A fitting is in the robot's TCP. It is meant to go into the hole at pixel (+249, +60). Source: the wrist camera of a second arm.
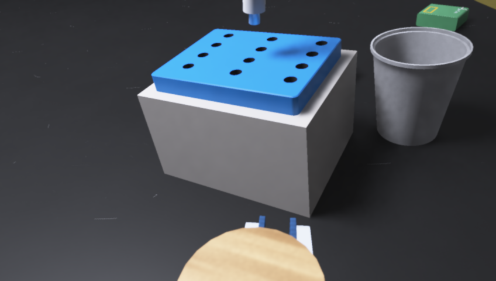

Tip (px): [254, 23]
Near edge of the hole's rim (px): [249, 62]
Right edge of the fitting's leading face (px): [260, 22]
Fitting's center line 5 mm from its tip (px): [254, 13]
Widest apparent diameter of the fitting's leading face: 11 px
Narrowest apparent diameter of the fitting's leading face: 4 px
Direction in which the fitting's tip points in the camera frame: [0.02, 0.79, 0.61]
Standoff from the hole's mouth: 18.1 mm
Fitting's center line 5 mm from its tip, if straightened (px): [253, 13]
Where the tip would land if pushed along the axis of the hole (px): [258, 56]
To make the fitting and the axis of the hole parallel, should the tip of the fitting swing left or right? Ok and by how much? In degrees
Right, 5.7 degrees
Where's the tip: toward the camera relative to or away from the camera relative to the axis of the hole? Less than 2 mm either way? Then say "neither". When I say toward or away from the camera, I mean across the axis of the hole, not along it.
Away
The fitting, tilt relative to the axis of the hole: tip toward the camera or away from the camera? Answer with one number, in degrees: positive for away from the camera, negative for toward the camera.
+1.5
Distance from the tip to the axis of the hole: 5.9 mm
